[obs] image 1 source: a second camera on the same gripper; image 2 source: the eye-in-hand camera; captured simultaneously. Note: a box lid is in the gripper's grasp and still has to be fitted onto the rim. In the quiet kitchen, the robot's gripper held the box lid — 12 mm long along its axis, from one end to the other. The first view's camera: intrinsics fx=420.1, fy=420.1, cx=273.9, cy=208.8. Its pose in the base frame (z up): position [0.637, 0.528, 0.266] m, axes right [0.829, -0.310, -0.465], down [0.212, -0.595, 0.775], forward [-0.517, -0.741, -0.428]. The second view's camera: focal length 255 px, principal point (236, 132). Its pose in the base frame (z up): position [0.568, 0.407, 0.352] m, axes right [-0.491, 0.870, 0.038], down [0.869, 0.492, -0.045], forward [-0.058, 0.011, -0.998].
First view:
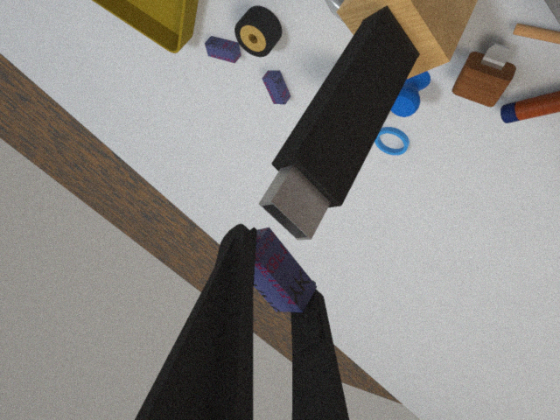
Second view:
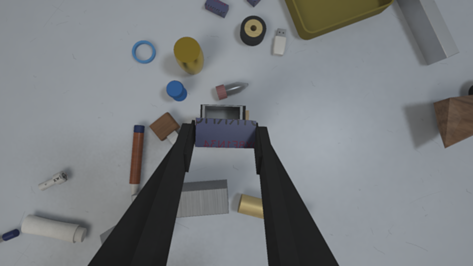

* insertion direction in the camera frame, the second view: [-0.04, 0.05, 1.00]
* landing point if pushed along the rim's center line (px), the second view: (223, 133)
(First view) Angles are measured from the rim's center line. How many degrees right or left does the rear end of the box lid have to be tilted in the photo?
4.2° right.
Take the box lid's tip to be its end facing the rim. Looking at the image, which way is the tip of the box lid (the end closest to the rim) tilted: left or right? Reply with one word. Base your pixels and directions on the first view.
right
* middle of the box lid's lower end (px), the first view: (281, 259)
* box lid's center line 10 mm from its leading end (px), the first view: (267, 279)
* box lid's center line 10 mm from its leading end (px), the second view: (225, 133)
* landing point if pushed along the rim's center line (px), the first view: (303, 217)
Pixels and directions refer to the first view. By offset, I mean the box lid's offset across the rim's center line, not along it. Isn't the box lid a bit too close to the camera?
Yes
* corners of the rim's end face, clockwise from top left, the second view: (202, 104), (242, 105), (242, 120), (202, 119)
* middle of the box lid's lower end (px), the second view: (223, 131)
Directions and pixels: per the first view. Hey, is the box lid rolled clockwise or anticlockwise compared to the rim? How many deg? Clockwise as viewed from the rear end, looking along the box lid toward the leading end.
0.8° clockwise
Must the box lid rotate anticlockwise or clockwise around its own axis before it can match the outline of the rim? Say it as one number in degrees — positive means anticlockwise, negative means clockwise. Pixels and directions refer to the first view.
0.8
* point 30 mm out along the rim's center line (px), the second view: (221, 105)
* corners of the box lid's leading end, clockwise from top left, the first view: (244, 231), (269, 226), (317, 286), (291, 287)
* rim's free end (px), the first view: (285, 221)
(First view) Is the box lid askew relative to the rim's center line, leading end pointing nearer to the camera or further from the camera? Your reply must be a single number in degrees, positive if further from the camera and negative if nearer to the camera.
10.6
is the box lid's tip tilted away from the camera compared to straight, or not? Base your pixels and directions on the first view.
yes
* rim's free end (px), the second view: (222, 112)
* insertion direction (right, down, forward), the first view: [0.46, -0.78, 0.43]
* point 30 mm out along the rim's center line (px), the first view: (249, 283)
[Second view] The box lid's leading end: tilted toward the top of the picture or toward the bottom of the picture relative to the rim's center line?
up
